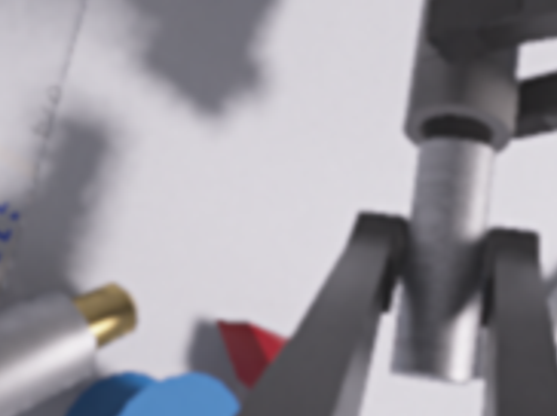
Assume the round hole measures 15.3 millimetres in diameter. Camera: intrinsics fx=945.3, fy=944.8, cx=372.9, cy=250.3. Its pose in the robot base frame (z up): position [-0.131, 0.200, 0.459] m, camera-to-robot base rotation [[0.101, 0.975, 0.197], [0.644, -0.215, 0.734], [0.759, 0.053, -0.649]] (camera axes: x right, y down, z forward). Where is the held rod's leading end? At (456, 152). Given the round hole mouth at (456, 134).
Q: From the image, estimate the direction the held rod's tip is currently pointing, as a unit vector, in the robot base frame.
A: [-0.89, 0.44, -0.08]

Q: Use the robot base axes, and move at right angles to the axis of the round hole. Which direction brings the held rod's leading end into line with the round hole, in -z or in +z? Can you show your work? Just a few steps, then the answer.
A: Move right ≈ -0.4 mm, along [0.21, 0.56, 0.80]
Move away from the camera ≈ 12.1 mm, along [0.55, 0.61, -0.57]
z: -0.4 × 0.8 + 12.1 × -0.57 = -7.2 mm
=> -z

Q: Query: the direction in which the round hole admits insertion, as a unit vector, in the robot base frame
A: [-0.81, 0.56, -0.18]

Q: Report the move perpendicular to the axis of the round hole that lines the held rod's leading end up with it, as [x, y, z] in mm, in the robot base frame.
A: [6.6, 7.1, -7.2]

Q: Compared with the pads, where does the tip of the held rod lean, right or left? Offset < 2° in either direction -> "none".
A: none

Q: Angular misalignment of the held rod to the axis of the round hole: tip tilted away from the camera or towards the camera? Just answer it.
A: Towards

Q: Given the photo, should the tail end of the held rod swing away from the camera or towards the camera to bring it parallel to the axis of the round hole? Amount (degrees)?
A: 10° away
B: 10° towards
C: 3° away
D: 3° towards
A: B

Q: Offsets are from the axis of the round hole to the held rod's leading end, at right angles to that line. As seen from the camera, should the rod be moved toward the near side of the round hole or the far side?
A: far

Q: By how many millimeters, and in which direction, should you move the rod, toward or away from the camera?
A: 12.1 mm away from the camera

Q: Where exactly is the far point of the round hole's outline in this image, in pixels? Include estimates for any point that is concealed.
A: (454, 151)

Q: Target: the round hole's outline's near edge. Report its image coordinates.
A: (458, 115)

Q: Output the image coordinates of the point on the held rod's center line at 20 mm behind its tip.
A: (443, 254)

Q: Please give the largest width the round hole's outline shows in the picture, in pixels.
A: 74

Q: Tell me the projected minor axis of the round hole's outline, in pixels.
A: 36

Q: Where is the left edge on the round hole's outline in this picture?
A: (419, 129)

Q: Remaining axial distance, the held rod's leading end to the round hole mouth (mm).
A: 10.7 mm

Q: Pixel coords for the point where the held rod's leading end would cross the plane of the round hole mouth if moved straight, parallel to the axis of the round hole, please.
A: (462, 104)

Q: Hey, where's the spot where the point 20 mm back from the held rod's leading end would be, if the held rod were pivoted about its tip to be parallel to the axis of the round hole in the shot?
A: (444, 248)

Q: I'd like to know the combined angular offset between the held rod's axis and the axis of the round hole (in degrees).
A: 10
